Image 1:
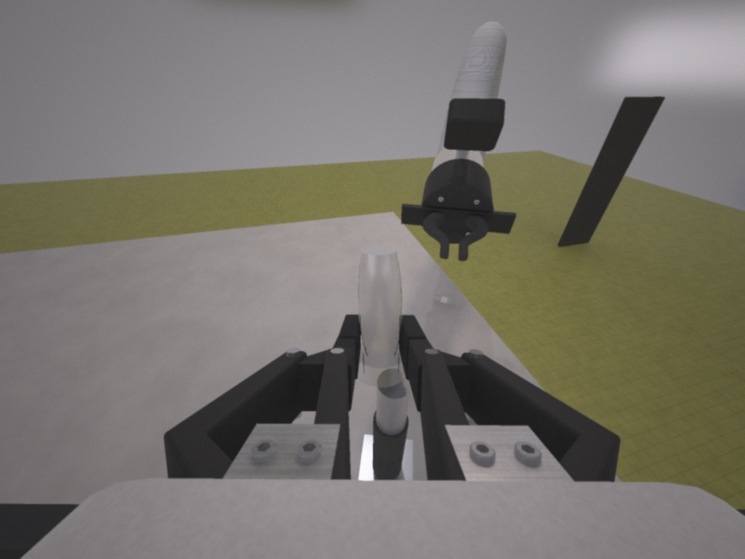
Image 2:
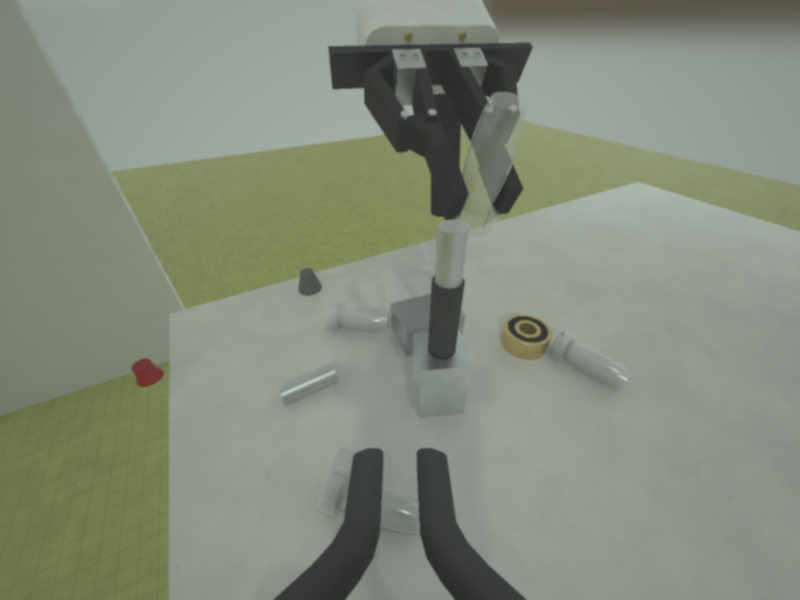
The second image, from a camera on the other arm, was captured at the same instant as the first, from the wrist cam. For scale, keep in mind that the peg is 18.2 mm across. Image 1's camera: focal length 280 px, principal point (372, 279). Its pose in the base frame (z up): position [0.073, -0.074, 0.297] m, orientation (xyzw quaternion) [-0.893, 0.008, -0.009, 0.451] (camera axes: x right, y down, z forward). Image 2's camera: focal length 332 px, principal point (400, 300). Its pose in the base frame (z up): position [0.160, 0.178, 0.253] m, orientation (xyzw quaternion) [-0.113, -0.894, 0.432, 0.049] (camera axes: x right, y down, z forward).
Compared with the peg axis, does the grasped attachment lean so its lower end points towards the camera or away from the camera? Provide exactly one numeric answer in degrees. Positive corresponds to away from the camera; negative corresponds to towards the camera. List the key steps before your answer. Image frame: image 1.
Lower end at (381, 369)
50 mm back along its center line: (379, 280)
If it were straight, that would be at (384, 297)
The difference has a component of 20.6 px away from the camera
At about 1.38 px/mm, that's 20.6 / 1.38 = 14.9 mm
Its top leans asin(14.9 / 50) = 17° that way, so its lower end points towards the camera
Answer: -17
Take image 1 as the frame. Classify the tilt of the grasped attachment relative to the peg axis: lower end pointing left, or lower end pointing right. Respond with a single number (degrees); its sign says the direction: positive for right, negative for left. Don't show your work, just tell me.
4
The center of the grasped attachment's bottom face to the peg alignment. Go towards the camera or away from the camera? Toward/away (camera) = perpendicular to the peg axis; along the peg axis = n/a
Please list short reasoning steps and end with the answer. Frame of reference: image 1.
Image 1: lower end at (381, 369), peg at (394, 382)
Image 2: lower end at (468, 220), peg at (453, 226)
Let g be the gap along the axis, d the offset away from image 1's camera, and s the offset to the right in image 1
s ≈ -7.3 mm
In image 1 it looks 5.6 mm out along the axis: 0.55 g + 0.83 d + 0.03 s = 5.6
In image 2 it looks 3.8 mm out along the axis: 0.9 g - 0.42 d - 0.12 s = 3.8
Solving: g = 5.0 mm, d = 3.7 mm
Answer: towards
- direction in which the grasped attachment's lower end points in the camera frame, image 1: [0.03, 0.95, 0.32]
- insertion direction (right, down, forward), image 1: [-0.01, 0.80, 0.59]
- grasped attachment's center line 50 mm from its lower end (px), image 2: (497, 135)
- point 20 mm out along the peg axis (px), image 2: (456, 192)
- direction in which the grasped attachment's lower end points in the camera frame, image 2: [-0.09, 0.57, 0.82]
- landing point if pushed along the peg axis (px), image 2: (467, 228)
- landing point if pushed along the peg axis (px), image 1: (381, 375)
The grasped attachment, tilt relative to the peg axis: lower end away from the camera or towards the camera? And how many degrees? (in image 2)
away, 15 deg
